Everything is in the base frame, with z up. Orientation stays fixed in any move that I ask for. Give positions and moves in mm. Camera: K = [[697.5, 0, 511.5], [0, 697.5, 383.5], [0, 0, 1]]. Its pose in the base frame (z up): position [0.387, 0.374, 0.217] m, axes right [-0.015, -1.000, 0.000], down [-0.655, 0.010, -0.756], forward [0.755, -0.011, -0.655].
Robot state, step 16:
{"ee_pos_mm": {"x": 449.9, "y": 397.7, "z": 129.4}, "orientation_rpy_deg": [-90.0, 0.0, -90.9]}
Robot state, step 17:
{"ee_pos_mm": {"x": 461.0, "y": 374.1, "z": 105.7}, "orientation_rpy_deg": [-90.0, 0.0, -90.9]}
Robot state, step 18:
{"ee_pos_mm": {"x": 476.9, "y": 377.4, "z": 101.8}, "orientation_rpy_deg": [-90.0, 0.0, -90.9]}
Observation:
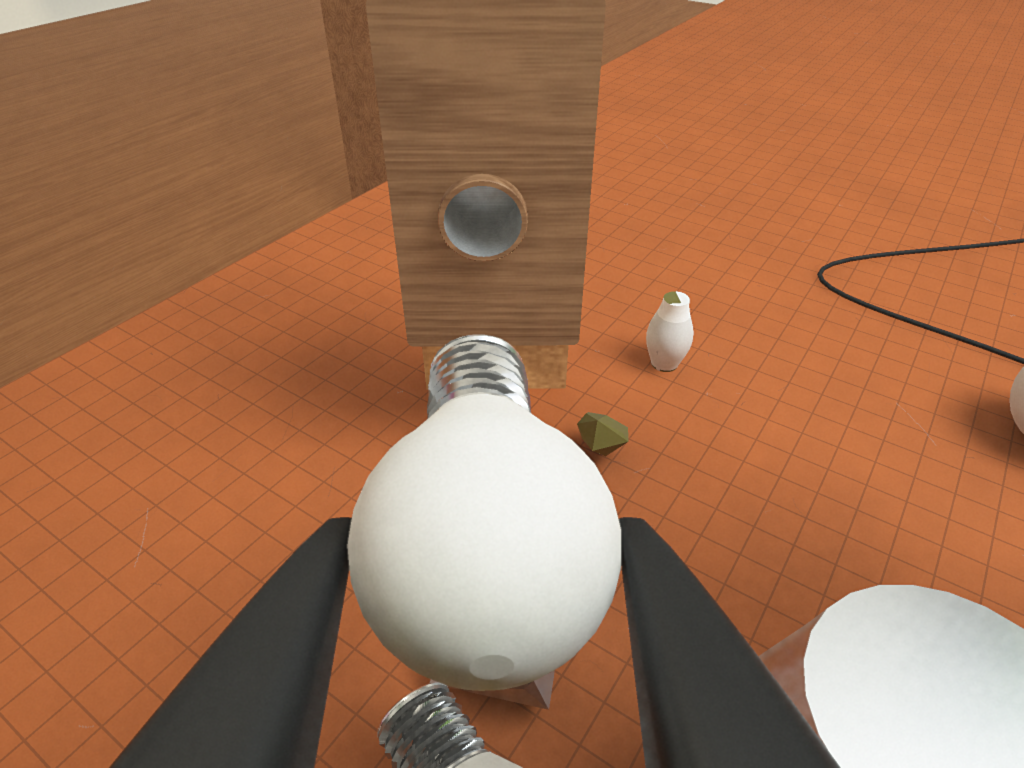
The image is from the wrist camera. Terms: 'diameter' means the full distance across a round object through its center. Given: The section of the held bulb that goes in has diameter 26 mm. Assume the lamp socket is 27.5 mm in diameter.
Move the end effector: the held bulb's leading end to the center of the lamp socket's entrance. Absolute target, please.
{"x": 557.6, "y": 377.3, "z": 103.0}
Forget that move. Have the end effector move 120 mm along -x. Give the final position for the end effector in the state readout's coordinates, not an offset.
{"x": 356.9, "y": 377.4, "z": 101.8}
